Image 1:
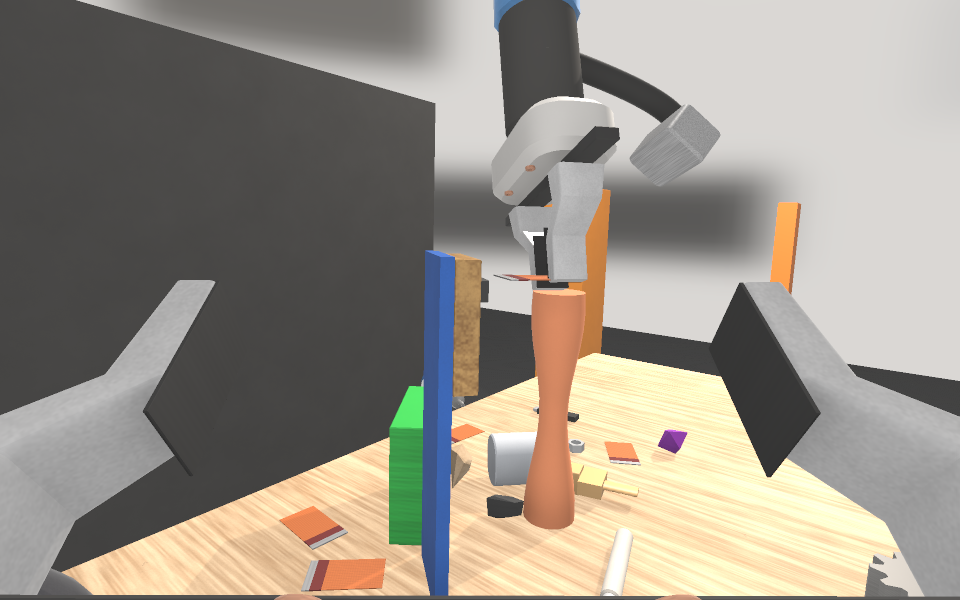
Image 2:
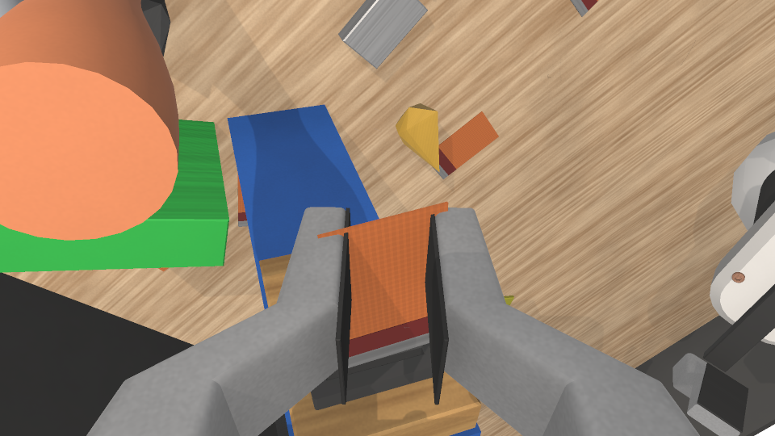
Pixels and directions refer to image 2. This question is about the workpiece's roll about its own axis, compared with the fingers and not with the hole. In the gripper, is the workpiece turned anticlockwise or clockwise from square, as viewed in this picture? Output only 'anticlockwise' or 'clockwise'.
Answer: anticlockwise
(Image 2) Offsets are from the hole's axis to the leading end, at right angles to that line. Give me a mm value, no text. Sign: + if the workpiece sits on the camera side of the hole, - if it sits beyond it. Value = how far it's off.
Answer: 4
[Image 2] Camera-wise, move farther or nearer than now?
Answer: Farther
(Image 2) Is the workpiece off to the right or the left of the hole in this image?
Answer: The right
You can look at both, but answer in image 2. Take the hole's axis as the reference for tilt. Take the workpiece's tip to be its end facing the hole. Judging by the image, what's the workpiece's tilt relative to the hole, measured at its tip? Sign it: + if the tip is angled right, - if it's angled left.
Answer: 4°
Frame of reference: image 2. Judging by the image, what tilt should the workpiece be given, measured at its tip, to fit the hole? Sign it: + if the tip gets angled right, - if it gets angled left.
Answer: -4°
